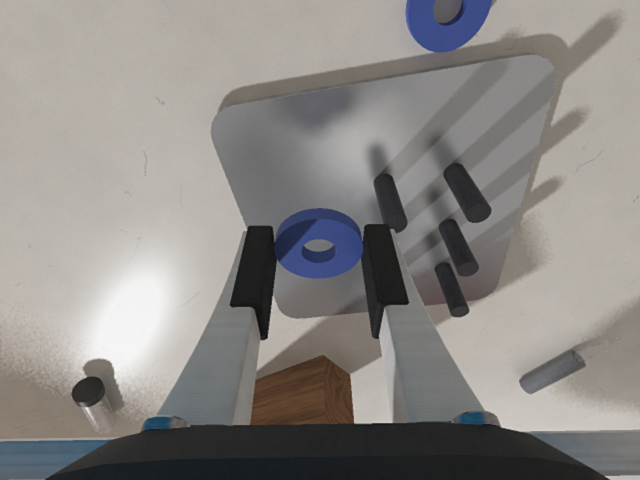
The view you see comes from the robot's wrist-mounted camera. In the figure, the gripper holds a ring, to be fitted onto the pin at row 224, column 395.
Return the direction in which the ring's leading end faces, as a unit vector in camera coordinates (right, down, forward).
[-0.02, -0.72, 0.70]
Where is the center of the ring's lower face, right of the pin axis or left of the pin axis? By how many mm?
left, 24.1 mm
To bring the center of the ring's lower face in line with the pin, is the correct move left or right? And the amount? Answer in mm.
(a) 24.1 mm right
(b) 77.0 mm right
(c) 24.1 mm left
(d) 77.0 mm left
a
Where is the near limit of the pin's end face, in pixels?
(394, 214)
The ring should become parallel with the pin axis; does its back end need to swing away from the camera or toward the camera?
toward
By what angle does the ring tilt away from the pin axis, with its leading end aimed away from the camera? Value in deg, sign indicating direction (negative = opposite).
-4.4
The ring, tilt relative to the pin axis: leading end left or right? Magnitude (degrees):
right, 0.3°
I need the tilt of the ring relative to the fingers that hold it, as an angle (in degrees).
4.4°
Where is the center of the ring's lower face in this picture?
(318, 240)
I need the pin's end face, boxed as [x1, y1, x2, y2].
[383, 214, 407, 233]
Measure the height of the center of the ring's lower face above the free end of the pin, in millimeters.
20.9 mm
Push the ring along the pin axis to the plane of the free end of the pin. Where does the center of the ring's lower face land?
(318, 197)
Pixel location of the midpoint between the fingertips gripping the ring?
(318, 243)
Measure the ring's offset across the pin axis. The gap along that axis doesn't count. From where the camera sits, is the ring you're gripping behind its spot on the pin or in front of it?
In front
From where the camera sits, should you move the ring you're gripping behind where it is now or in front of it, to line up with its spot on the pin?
Behind
